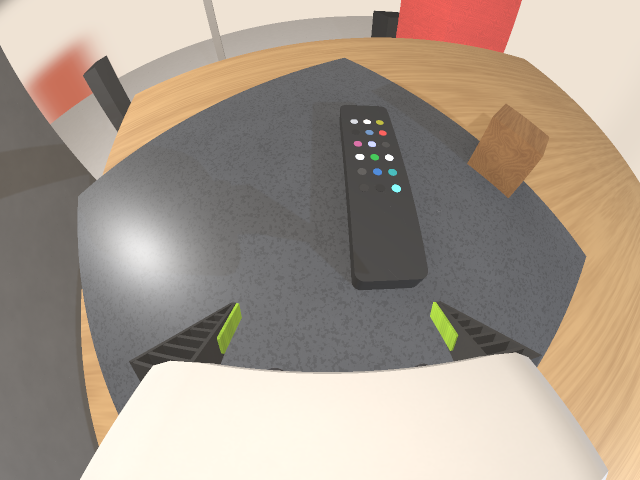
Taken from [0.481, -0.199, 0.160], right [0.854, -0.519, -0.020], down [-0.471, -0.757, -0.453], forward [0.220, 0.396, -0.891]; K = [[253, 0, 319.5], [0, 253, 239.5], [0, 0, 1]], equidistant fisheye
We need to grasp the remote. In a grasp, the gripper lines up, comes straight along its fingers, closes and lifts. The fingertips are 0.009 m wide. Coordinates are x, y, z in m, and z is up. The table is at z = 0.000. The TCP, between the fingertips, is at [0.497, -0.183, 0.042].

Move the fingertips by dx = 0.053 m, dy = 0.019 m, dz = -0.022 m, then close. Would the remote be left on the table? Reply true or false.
false
